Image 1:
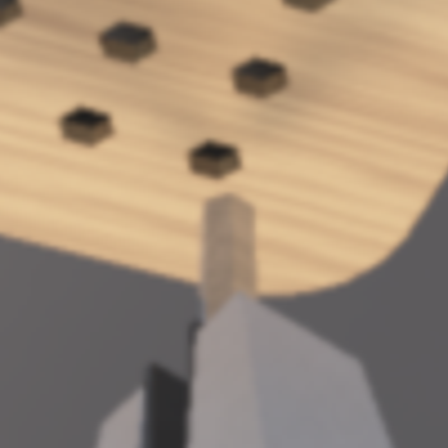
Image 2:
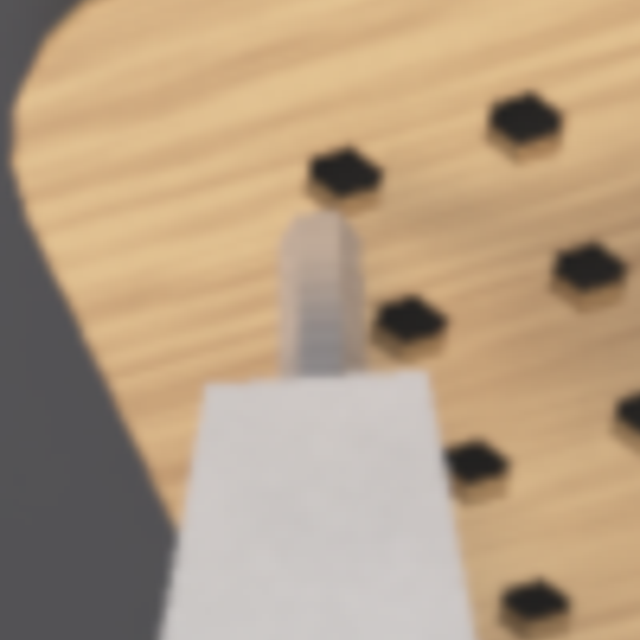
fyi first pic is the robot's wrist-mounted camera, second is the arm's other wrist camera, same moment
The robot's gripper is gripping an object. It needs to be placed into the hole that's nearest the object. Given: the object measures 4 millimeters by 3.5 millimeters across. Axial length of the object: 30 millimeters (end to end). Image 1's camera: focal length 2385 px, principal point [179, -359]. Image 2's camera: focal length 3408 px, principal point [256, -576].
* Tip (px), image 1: [226, 211]
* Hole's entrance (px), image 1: [214, 160]
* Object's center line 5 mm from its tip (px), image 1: [228, 261]
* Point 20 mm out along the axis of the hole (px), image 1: [210, 402]
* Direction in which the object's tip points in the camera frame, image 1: [0.00, -0.46, 0.89]
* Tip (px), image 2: [319, 237]
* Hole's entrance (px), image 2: [344, 182]
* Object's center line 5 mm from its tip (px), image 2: [321, 308]
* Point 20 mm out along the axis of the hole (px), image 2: [312, 429]
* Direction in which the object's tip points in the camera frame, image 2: [0.00, -0.46, 0.89]
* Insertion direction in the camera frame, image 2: [0.09, -0.33, 0.94]
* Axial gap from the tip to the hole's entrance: 4.3 mm
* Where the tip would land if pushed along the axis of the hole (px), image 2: [326, 188]
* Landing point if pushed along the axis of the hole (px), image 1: [227, 163]
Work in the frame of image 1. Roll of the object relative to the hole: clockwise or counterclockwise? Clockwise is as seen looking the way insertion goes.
Clockwise
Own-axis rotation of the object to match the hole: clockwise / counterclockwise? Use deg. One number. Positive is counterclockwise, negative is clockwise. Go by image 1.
18
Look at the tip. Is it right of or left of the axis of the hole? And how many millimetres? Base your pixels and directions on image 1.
Right, 0.9 mm
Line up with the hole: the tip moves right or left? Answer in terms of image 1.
Left
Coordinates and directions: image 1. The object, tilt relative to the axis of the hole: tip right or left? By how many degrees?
Left, 1°
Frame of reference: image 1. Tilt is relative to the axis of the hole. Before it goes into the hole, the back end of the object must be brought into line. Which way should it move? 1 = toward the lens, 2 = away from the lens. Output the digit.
2
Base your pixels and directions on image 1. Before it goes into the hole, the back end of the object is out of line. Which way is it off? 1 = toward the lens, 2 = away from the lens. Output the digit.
1
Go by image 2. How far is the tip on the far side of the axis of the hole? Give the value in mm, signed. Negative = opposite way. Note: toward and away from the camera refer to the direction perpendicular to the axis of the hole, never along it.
0.5
